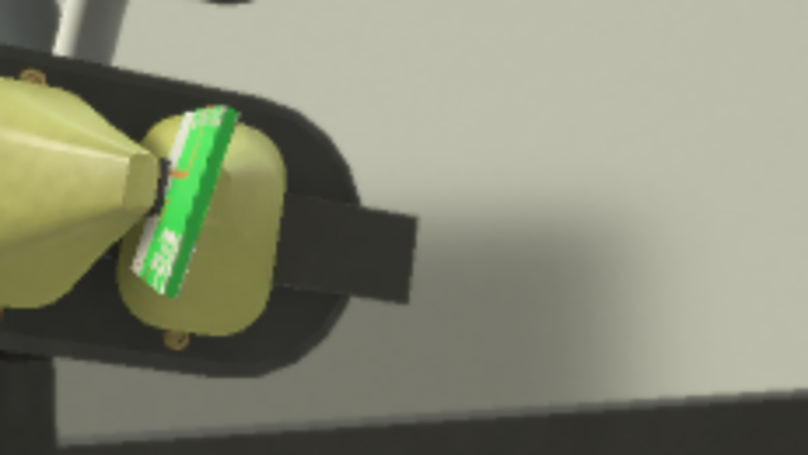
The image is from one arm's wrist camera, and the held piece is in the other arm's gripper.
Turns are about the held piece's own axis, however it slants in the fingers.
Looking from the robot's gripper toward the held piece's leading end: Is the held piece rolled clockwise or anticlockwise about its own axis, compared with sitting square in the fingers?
Anticlockwise
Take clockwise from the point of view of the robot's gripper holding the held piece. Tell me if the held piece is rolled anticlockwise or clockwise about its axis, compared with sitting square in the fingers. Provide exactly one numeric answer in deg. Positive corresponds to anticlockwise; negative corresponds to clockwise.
8
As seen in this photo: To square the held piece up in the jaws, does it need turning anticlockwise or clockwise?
Anticlockwise
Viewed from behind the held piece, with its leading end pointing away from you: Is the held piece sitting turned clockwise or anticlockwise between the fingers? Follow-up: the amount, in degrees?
8° anticlockwise
